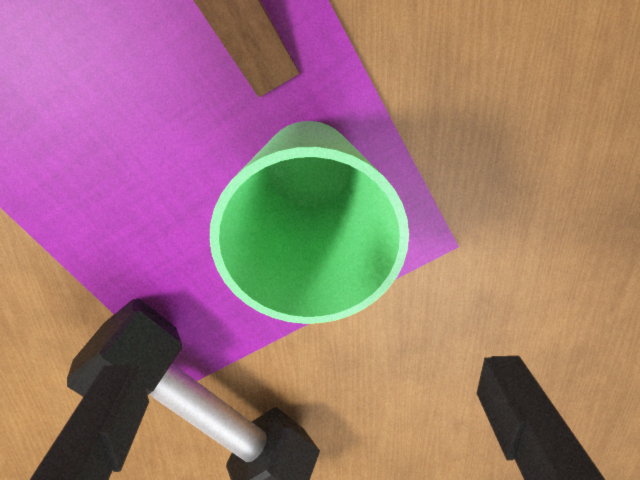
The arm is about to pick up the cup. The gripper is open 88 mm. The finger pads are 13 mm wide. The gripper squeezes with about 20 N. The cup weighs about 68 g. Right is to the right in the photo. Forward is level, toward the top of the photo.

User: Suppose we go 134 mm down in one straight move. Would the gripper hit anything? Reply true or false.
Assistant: false
